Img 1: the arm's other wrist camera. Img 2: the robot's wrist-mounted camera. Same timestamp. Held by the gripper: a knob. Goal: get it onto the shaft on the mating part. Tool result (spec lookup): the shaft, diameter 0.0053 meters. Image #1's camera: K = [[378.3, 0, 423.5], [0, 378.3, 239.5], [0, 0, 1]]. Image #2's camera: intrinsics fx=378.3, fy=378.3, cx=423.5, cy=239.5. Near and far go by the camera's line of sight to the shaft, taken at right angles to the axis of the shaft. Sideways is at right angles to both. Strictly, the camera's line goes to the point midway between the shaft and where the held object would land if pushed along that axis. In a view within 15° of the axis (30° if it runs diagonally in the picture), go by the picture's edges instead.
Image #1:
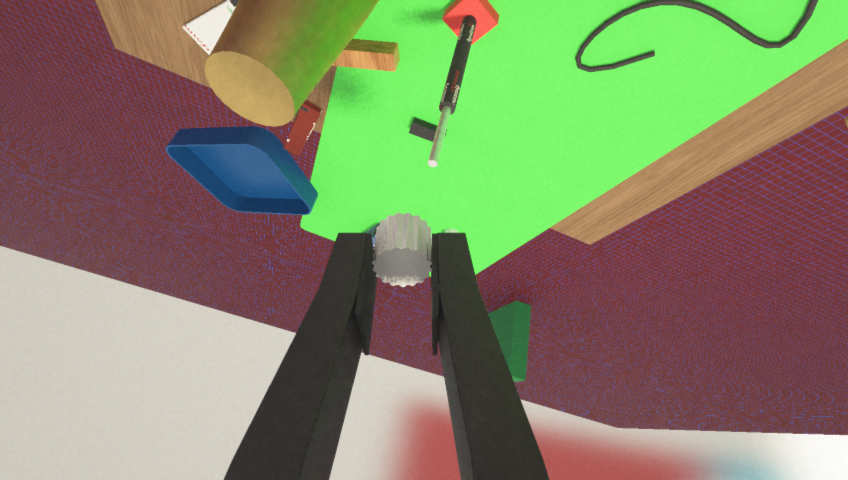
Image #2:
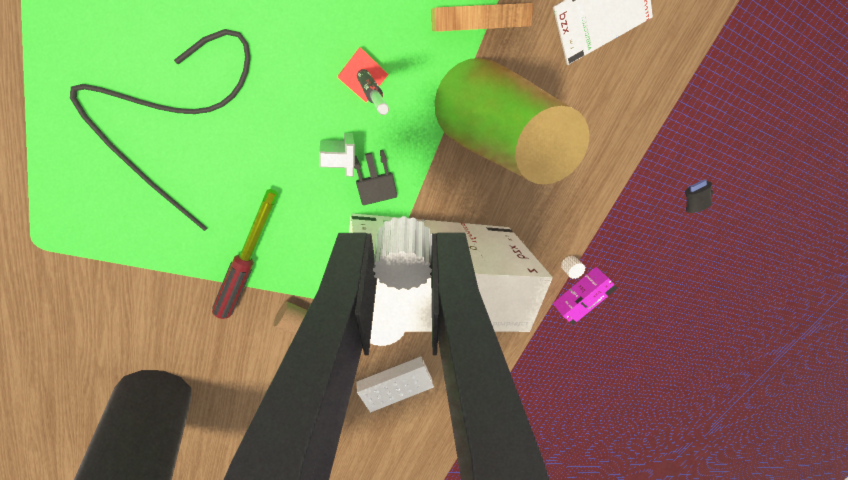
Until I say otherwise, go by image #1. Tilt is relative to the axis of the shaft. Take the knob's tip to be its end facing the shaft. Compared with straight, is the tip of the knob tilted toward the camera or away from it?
The tip is tilted 17° away from the camera.
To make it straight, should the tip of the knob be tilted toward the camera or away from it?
The tip should be tilted 17° toward the camera.
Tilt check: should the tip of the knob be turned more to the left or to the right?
right
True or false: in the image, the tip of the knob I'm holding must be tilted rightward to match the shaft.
True
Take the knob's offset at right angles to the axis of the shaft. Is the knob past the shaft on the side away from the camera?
No
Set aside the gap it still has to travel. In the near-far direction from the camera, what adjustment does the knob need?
Move it farther from the camera.
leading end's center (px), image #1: x=404, y=233
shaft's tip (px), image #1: x=432, y=164
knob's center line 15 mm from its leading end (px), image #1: x=402, y=264
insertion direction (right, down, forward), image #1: [0.21, -0.85, 0.48]
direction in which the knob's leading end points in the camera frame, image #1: [0.00, -0.71, 0.71]
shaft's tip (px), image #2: x=383, y=109
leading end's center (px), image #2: x=404, y=236
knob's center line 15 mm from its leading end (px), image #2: x=402, y=267
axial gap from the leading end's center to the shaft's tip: 6.31 cm
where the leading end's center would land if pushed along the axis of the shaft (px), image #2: x=384, y=177
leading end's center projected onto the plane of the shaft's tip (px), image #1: x=436, y=114
